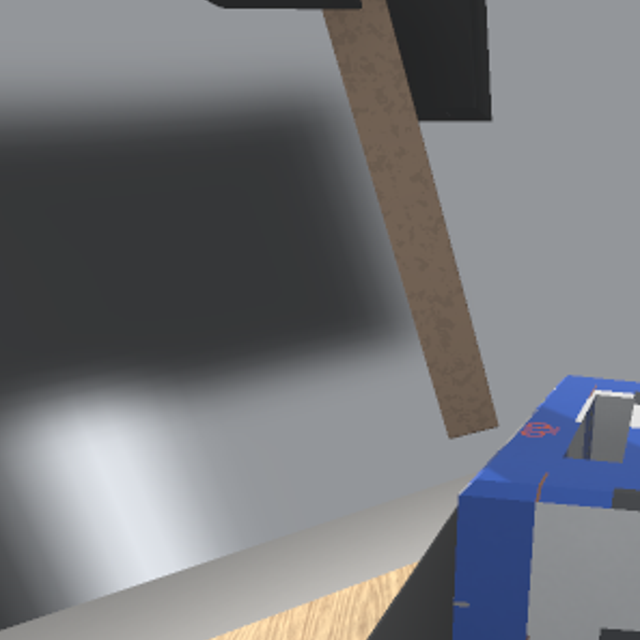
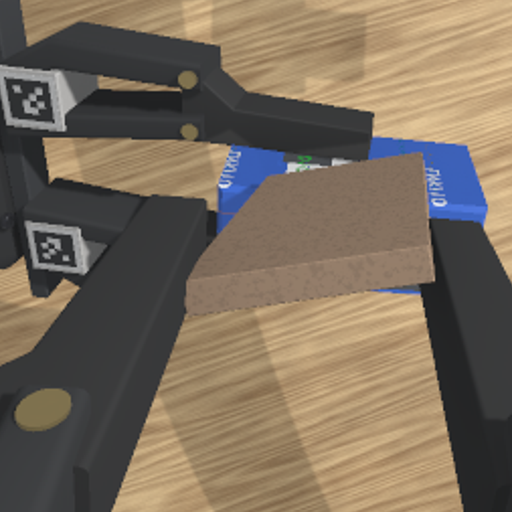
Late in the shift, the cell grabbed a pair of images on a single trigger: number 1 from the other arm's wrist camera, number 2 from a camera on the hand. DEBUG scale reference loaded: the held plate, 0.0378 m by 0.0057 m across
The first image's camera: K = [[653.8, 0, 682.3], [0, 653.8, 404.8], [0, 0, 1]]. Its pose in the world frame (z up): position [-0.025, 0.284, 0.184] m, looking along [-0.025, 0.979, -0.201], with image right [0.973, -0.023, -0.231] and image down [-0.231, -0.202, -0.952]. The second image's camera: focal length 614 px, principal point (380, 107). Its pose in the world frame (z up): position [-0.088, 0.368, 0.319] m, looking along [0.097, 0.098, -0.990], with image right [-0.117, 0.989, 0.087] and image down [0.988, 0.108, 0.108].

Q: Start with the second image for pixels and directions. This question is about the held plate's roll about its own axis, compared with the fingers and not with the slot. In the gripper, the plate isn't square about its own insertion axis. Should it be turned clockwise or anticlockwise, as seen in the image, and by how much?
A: clockwise, 16°

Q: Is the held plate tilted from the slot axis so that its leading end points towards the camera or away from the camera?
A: away

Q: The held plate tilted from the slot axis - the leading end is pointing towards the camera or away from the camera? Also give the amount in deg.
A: away, 16°

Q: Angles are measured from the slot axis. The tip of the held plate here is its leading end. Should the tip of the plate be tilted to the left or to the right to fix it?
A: The tip should be tilted to the left.

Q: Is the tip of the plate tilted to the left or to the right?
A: The tip is tilted to the right.

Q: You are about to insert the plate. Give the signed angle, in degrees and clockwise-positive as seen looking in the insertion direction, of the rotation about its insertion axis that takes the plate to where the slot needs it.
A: +17°

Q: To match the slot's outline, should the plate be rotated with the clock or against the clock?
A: with

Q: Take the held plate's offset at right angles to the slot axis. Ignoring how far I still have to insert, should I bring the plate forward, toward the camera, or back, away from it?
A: I should bring it back.

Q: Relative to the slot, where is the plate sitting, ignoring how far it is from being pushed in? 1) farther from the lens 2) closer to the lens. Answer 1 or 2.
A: 2

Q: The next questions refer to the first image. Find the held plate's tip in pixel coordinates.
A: (469, 393)

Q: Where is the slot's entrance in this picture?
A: (606, 421)

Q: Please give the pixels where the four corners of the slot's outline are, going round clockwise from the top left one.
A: (595, 394), (635, 398), (622, 463), (562, 457)

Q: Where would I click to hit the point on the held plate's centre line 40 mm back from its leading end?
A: (383, 86)

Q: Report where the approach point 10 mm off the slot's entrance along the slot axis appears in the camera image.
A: (612, 353)

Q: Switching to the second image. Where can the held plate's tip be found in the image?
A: (346, 175)

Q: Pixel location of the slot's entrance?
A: (338, 235)

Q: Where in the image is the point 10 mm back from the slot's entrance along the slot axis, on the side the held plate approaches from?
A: (337, 261)

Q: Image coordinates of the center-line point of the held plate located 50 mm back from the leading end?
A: (313, 260)

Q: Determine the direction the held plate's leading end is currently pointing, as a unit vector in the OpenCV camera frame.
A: [0.05, -0.16, 0.99]

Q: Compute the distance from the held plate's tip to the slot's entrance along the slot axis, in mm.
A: 2.2 mm

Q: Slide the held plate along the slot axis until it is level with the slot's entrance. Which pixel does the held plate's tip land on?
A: (346, 170)

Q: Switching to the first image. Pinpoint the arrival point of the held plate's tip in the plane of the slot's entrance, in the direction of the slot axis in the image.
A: (468, 408)

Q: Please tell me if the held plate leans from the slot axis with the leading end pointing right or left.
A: right

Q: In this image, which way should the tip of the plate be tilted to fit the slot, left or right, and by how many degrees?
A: Left, 16 degrees
